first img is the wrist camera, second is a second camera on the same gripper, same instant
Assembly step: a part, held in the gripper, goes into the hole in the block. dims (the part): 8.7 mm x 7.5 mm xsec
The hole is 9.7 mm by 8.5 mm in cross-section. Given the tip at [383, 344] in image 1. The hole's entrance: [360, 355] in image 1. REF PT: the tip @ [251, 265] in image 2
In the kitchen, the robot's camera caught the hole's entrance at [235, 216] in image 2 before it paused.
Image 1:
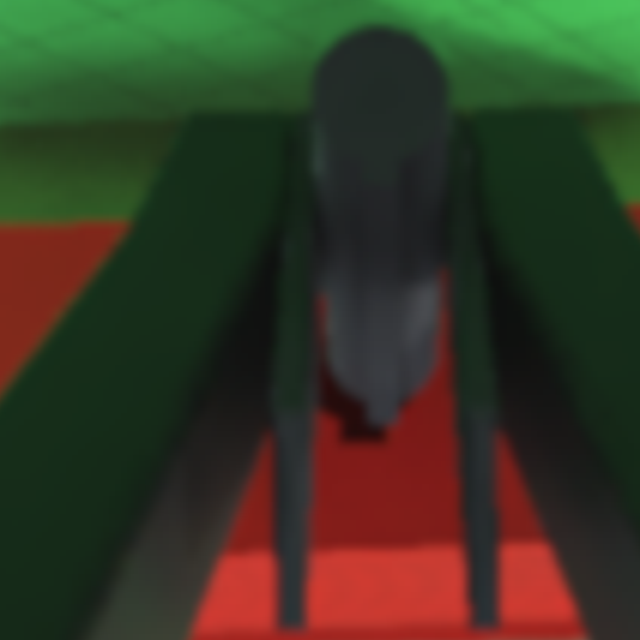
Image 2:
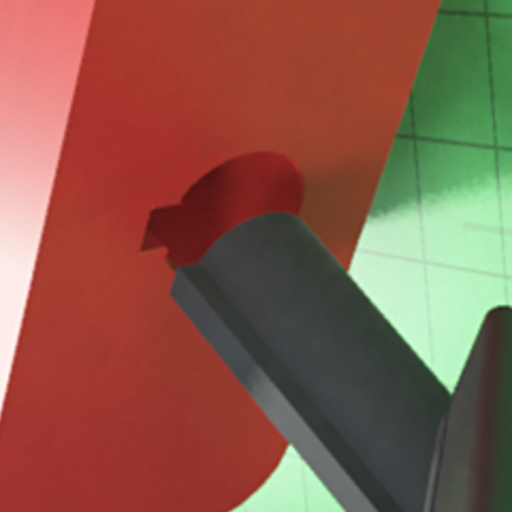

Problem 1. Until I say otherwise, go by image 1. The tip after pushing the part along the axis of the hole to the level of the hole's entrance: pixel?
[383, 355]
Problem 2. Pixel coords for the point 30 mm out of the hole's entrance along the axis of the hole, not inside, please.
[354, 203]
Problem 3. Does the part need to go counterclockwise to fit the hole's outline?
Yes
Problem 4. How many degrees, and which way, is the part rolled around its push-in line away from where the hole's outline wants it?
2° clockwise.
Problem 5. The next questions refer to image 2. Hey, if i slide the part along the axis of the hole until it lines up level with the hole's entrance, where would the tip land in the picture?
[228, 238]
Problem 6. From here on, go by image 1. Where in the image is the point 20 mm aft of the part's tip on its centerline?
[382, 246]
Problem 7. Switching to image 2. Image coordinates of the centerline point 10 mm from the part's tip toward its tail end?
[352, 387]
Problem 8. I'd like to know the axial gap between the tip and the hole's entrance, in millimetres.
2
